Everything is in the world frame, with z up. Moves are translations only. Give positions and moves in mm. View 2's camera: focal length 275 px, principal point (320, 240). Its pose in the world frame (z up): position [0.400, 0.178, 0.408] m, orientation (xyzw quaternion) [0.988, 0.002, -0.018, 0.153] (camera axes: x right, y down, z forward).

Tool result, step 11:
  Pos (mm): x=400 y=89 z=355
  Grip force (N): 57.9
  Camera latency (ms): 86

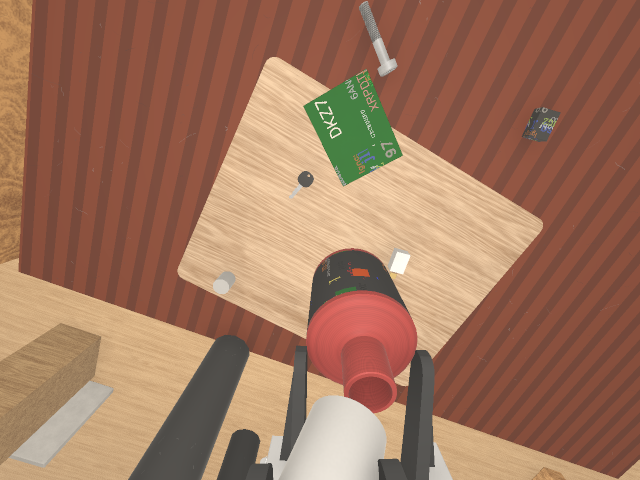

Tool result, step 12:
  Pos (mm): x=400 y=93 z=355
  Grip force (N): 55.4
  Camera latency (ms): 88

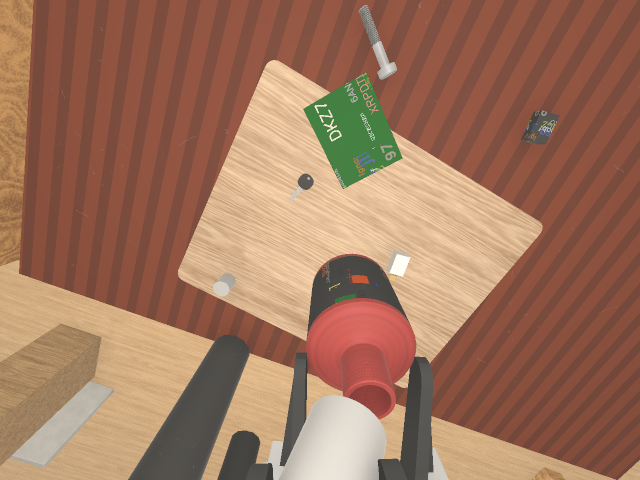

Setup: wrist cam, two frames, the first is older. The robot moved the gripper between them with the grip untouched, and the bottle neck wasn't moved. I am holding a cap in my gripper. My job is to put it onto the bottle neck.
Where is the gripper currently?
x=400 y=93 z=355
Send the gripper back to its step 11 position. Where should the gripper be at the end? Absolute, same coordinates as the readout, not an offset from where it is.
x=400 y=89 z=355
